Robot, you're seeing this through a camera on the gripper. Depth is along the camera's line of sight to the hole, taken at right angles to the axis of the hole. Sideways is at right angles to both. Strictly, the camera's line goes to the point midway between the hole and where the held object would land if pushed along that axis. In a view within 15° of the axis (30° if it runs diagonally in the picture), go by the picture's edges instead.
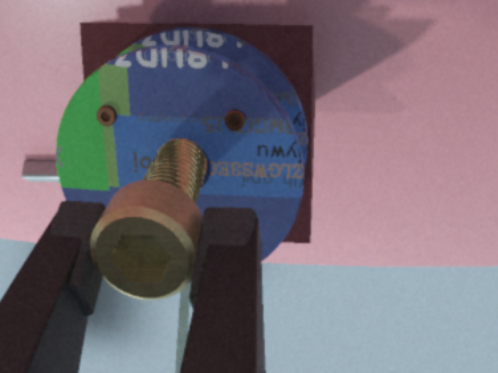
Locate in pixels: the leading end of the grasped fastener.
[181, 161]

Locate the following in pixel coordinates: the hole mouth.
[183, 166]

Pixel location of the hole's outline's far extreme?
[171, 187]

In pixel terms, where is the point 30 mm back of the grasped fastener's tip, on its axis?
[148, 241]

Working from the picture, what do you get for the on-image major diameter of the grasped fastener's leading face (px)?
51 px

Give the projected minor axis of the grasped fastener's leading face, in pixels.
45 px

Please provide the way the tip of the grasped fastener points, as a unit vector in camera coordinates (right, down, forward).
[-0.05, -0.26, 0.96]

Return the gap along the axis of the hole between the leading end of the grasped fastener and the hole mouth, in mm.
1.8 mm

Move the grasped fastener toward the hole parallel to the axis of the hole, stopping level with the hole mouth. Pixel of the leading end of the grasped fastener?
[184, 157]

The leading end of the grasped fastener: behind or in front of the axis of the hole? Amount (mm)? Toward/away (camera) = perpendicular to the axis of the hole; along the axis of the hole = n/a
in front, 1.7 mm

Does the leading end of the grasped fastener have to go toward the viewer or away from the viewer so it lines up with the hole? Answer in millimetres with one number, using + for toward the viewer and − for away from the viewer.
-1.7
